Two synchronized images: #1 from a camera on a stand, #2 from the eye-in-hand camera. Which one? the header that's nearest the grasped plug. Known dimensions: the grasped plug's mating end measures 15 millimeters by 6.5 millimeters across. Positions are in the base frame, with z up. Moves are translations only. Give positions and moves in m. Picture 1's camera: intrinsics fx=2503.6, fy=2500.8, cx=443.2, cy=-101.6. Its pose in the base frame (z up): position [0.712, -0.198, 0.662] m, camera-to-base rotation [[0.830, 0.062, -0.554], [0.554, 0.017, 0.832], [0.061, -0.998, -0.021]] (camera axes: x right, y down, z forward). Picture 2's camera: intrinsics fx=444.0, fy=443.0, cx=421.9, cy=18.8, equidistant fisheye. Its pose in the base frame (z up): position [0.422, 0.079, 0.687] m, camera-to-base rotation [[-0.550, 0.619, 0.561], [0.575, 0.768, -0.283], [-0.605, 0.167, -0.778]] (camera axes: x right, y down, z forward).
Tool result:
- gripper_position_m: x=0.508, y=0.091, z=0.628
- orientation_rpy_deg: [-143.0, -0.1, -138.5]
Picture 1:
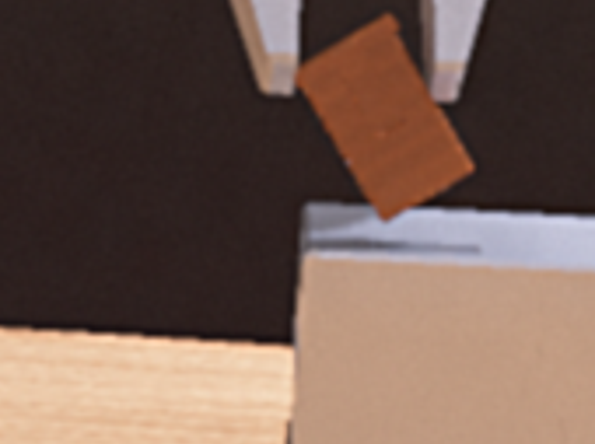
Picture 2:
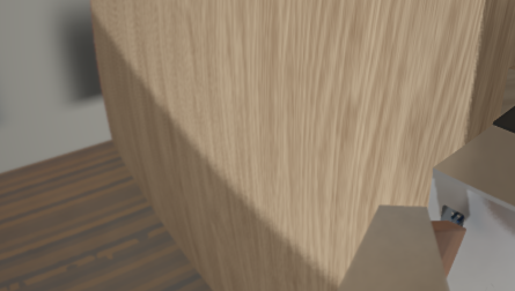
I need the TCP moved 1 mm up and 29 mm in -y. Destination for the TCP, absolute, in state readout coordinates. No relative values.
x=0.508, y=0.062, z=0.629

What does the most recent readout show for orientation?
[-143.0, -0.1, -138.5]
